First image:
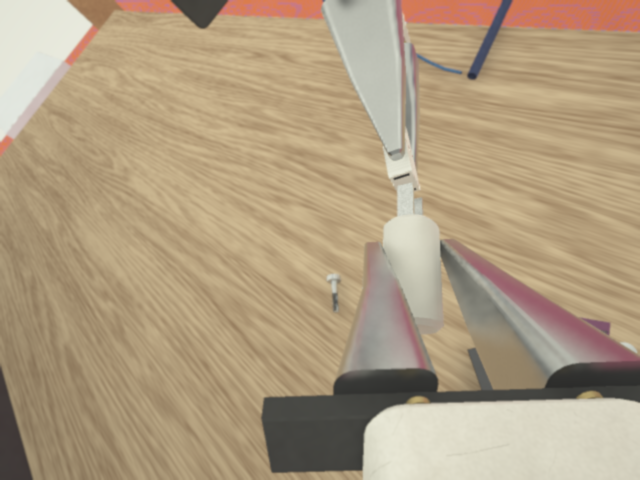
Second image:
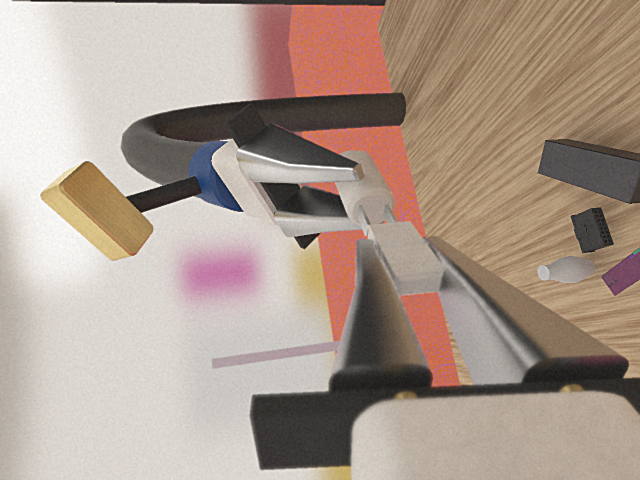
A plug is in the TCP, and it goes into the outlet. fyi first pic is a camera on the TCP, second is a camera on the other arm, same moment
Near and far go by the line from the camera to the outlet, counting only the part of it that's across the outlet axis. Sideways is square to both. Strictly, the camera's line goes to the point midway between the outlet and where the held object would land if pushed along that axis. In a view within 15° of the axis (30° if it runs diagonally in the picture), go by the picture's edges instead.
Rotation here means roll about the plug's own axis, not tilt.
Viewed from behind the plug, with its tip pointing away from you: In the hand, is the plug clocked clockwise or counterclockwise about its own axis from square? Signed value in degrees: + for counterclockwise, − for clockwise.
29
